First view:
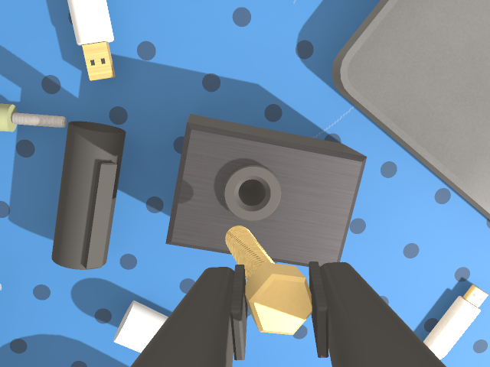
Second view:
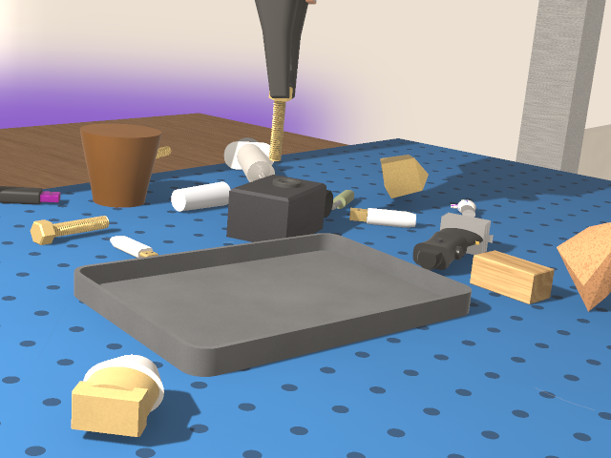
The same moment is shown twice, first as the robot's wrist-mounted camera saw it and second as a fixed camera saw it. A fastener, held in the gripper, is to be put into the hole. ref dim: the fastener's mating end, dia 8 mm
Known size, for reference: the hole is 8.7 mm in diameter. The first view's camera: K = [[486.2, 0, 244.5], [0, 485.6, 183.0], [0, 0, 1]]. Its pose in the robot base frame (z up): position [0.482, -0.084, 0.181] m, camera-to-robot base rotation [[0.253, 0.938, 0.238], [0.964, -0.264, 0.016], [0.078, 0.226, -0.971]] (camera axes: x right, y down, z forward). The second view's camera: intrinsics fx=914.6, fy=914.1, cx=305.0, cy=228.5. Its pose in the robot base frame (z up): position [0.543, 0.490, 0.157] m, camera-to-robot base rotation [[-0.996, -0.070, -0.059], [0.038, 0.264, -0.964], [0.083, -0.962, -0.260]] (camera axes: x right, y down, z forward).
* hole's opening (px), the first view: (252, 193)
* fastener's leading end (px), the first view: (238, 238)
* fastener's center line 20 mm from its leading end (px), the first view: (252, 260)
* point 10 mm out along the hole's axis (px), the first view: (255, 202)
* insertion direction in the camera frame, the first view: [-0.08, -0.23, 0.97]
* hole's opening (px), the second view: (287, 180)
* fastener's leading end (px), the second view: (274, 159)
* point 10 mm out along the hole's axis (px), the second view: (288, 165)
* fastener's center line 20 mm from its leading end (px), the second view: (277, 129)
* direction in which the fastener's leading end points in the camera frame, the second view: [-0.10, 0.92, 0.39]
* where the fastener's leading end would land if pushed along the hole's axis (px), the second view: (273, 177)
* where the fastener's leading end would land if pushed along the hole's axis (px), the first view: (235, 225)
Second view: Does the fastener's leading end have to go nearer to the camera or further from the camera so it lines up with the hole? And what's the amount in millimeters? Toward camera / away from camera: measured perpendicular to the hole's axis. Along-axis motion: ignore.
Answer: 7.6 mm nearer
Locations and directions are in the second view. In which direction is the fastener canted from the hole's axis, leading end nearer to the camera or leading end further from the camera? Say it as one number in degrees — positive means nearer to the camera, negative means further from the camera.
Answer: -8
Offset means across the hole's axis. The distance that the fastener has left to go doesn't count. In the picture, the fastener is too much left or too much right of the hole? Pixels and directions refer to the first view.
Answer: Too much left
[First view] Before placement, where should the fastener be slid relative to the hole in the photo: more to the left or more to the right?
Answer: It should be slid more to the right.
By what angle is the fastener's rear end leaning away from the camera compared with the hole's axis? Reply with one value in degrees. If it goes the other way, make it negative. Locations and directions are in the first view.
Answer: -1
